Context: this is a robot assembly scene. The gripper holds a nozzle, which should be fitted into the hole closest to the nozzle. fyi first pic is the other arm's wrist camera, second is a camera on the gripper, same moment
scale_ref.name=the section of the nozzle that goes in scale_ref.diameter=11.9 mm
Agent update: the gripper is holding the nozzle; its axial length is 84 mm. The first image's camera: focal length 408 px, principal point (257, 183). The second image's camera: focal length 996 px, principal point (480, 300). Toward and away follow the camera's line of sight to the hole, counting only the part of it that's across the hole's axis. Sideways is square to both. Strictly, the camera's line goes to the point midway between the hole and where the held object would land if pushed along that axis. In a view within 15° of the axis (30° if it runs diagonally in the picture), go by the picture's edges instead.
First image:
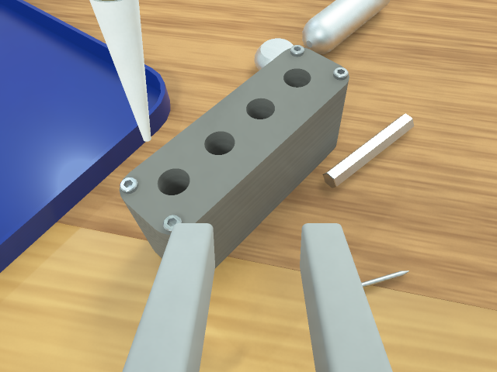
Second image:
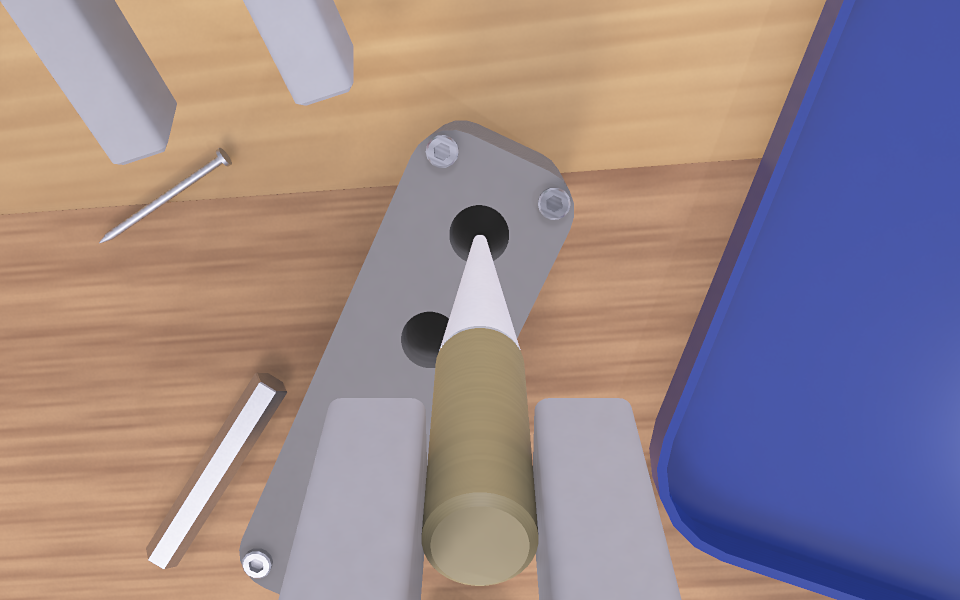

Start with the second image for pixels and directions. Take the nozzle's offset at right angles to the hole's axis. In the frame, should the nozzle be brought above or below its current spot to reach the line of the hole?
Below
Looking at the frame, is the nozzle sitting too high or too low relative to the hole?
Too high
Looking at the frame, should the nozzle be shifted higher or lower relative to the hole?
Lower
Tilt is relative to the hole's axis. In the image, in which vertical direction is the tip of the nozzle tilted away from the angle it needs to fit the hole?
Up
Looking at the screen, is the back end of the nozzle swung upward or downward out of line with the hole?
downward
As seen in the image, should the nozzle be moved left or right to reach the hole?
Left
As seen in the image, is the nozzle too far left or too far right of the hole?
Too far right
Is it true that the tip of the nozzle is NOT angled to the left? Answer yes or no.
no
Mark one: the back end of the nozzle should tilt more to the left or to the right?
left
